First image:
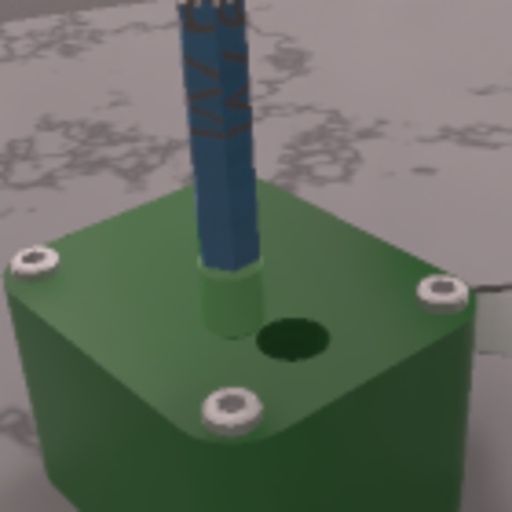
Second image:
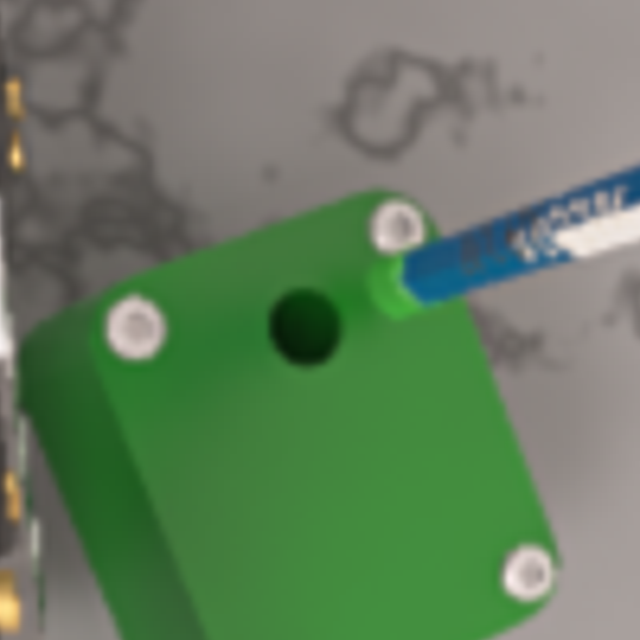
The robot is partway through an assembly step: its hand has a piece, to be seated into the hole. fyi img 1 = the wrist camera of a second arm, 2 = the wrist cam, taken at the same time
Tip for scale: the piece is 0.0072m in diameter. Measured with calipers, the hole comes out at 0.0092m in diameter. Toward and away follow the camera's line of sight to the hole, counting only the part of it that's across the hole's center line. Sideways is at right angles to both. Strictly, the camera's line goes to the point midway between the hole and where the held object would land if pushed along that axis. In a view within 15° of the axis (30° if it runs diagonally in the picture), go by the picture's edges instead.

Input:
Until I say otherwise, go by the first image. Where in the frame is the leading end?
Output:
(235, 326)

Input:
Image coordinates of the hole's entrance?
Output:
(293, 338)

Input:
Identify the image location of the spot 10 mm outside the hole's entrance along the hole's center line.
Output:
(290, 269)

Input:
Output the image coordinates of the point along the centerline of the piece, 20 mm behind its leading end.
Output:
(222, 167)

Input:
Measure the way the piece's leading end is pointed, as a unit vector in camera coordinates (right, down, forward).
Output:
[0.04, 0.81, 0.58]

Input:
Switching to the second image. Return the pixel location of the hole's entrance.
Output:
(305, 327)

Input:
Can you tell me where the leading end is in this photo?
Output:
(393, 286)

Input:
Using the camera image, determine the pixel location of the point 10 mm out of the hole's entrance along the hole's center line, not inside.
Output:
(337, 317)

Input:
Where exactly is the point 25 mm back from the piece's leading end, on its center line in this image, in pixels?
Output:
(488, 253)

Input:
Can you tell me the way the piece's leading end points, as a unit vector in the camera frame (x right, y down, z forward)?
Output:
[-0.45, 0.00, 0.89]

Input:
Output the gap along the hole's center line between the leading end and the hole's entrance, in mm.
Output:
7

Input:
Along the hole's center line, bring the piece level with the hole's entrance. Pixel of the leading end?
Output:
(371, 294)

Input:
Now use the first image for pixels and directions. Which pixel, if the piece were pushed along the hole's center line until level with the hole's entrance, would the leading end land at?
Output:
(238, 373)

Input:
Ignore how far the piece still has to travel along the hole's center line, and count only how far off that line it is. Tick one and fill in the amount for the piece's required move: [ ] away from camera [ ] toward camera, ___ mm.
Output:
Away from camera, 6 mm

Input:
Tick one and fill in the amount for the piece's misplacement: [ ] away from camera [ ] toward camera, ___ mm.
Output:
Toward camera, 6 mm

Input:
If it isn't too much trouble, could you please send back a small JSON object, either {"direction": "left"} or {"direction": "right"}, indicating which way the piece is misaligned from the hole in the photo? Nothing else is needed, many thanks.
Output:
{"direction": "left"}
